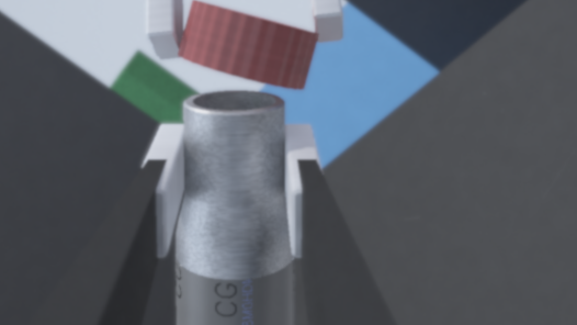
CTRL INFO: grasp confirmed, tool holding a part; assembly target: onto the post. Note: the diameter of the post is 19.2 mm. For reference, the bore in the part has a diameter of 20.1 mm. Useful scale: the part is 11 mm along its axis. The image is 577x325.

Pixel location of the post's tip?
[234, 100]
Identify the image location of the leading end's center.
[240, 71]
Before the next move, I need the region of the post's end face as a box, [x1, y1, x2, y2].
[183, 89, 285, 113]
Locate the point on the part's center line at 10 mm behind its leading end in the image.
[254, 22]
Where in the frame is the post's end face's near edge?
[234, 113]
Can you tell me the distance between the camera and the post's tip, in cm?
14.0 cm
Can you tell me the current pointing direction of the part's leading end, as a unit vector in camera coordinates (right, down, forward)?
[-0.26, 0.96, 0.01]
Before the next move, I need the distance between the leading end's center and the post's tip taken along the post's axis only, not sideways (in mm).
4.2 mm
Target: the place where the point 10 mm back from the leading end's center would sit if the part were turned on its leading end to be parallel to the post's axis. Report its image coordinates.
[240, 21]
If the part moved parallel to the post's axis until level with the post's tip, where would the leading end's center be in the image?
[241, 92]
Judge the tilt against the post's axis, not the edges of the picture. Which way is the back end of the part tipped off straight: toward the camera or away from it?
The back end is tipped away from the camera.
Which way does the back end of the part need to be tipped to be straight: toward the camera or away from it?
The back end needs to be tipped toward the camera.
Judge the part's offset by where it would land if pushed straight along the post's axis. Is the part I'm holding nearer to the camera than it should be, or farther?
It's farther than it should be.
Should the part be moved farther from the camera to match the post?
No
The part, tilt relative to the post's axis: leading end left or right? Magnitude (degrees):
Left, 16 degrees
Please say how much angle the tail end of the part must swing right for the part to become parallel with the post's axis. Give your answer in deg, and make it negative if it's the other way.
-16
